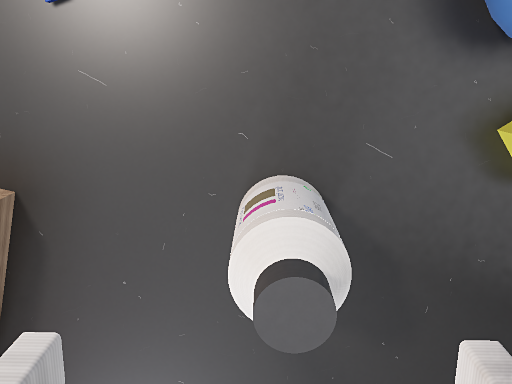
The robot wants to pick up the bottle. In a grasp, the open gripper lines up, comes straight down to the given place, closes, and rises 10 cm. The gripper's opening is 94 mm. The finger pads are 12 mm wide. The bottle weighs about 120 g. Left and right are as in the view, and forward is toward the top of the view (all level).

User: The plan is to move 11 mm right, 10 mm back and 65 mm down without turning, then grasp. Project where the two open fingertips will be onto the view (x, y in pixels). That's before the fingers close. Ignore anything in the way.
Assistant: [165, 284] and [417, 288]

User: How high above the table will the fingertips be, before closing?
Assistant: 88 mm

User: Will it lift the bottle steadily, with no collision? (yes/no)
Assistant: yes

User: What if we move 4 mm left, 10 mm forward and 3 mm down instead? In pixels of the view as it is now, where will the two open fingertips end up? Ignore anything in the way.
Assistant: [50, 315] and [439, 322]

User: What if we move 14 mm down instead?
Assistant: [84, 329] and [436, 336]

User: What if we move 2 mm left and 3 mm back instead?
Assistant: [57, 368] and [447, 376]
